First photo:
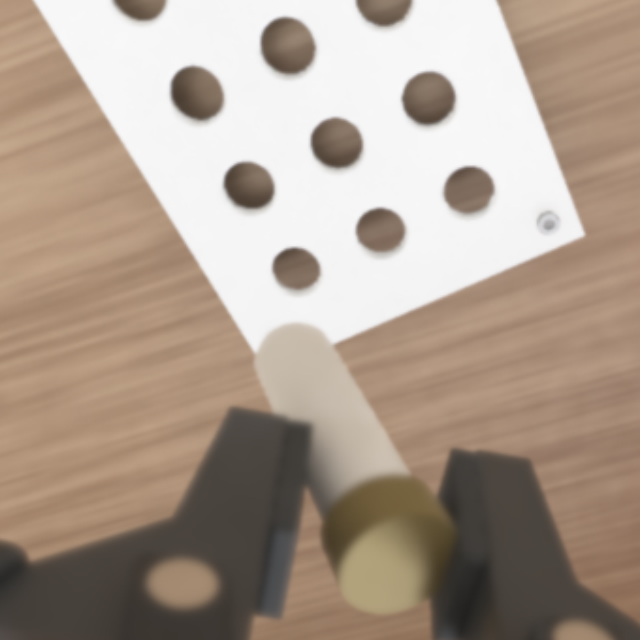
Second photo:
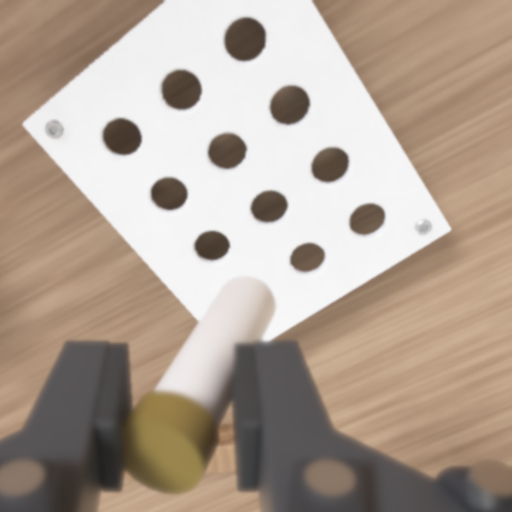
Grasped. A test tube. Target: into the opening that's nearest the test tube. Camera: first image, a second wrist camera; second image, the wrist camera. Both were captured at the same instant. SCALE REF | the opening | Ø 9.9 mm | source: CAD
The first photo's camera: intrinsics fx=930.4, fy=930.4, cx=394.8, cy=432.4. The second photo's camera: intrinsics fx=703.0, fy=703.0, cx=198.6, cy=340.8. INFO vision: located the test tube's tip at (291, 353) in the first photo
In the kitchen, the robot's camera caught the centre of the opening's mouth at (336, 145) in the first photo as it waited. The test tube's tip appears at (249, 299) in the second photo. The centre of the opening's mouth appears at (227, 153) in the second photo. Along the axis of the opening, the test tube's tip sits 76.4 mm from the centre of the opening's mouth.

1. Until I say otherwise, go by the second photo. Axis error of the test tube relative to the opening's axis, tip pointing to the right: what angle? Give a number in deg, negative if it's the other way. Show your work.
Tip at (249, 299)
30 mm back along its center line: (179, 420)
If it were straight, that would be at (263, 425)
The difference has a component of 83.2 px to the left
At about 8.25 px/mm, that's 83.2 / 8.25 = 10.1 mm
Its back end leans asin(10.1 / 30) = 20° that way, so its tip points to the right
Final answer: 20

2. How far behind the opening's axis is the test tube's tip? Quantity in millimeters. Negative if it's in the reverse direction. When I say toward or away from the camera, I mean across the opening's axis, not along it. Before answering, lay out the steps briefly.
The second photo: tip at (249, 299), opening at (227, 153)
The first photo: tip at (291, 353), opening at (336, 145)
Let g be the gap along the axis, d the offset away from the second photo's camera, and s the offset to the right in the second photo
s ≈ 1.3 mm
In the second photo it looks 22.2 mm out along the axis: 0.32 g + 0.95 d - 0.01 s = 22.2
In the first photo it looks 23.7 mm out along the axis: 0.28 g - 0.95 d + 0.12 s = 23.7
Solving: g = 76.3 mm, d = -2.3 mm
Final answer: -2.3
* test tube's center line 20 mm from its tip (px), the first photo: (342, 452)
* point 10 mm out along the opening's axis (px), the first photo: (333, 161)
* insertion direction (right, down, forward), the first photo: [0.00, -0.54, 0.84]
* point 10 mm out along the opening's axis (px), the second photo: (229, 167)
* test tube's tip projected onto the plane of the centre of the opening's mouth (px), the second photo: (231, 142)
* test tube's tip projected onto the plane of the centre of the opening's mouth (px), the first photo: (328, 158)
